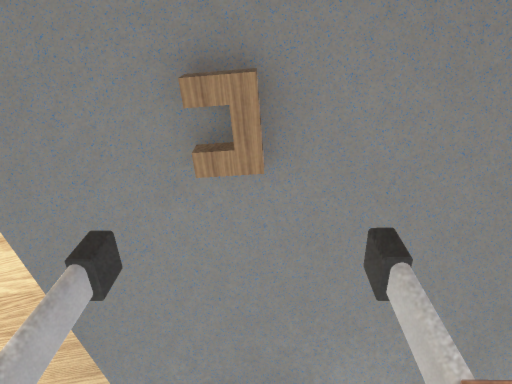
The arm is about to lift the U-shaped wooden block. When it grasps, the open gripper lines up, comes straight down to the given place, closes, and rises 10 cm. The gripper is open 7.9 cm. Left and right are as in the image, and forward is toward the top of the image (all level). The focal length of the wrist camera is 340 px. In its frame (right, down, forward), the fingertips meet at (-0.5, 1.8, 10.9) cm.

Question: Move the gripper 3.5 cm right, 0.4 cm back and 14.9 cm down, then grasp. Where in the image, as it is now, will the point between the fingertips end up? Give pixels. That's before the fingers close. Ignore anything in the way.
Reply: (304, 128)

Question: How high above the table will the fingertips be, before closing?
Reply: 1.0 cm

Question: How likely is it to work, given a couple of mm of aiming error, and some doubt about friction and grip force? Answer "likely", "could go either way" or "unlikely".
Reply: unlikely

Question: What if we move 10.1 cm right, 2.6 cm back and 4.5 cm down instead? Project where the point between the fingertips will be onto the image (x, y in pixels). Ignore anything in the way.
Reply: (464, 240)

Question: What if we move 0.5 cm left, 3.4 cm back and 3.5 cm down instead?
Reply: (237, 264)
